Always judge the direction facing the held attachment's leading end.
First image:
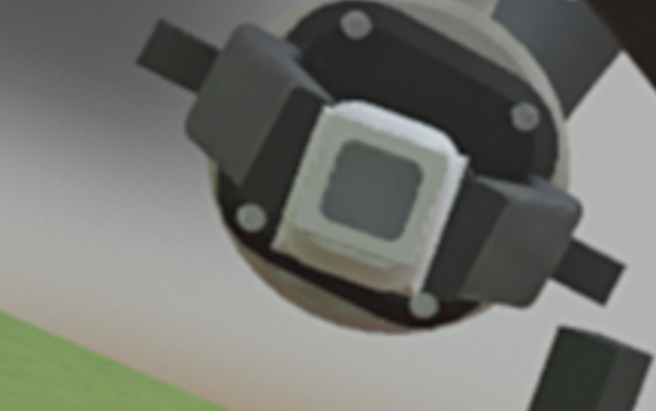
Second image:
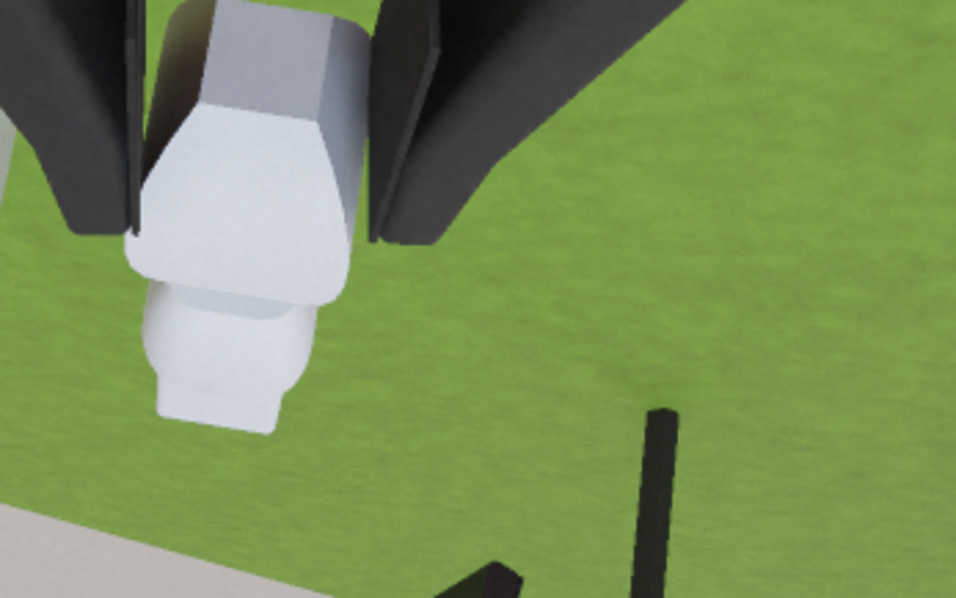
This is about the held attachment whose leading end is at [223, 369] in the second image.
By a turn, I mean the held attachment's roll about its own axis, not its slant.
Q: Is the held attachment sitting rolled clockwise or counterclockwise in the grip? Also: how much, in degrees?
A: Counterclockwise, 8.0 degrees
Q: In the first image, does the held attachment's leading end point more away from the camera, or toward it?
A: Toward
